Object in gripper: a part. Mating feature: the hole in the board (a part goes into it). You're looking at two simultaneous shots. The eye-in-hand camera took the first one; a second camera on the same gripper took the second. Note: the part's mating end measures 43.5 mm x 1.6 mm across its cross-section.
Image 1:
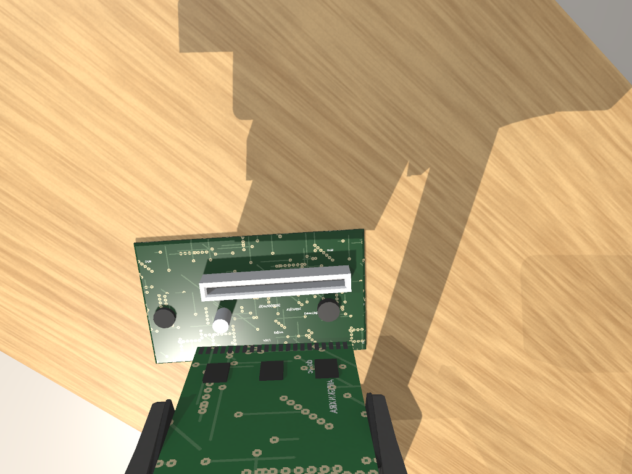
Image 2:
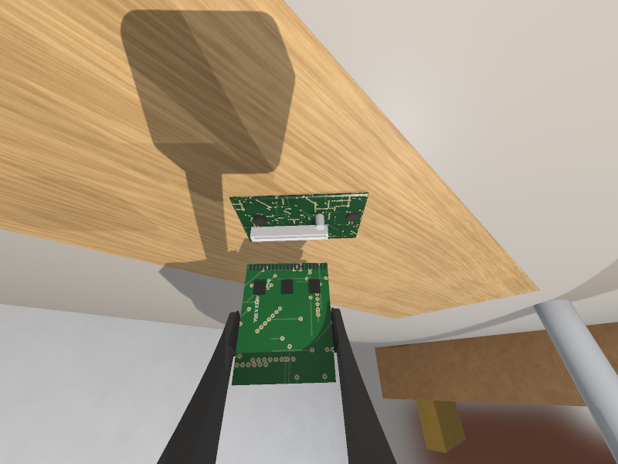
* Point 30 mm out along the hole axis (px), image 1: [271, 337]
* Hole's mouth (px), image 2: [289, 237]
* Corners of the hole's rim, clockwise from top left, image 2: [253, 238], [324, 235], [324, 237], [254, 240]
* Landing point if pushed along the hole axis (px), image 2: [288, 231]
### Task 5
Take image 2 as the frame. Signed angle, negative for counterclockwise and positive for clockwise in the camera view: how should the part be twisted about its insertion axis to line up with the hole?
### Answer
-2°
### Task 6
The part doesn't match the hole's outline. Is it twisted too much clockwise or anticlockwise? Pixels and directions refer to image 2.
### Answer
clockwise
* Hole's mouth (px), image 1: [276, 287]
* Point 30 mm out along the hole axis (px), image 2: [288, 284]
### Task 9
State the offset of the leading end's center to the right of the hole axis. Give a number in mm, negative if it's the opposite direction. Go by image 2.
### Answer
-0.8
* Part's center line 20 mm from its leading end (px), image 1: [271, 390]
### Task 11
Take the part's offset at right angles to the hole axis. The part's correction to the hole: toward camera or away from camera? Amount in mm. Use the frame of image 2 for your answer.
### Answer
Away from camera, 8.1 mm.
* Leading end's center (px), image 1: [275, 346]
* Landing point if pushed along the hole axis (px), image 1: [277, 310]
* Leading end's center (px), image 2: [287, 263]
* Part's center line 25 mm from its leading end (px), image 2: [286, 310]
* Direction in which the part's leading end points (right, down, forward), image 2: [-0.02, -0.84, 0.53]
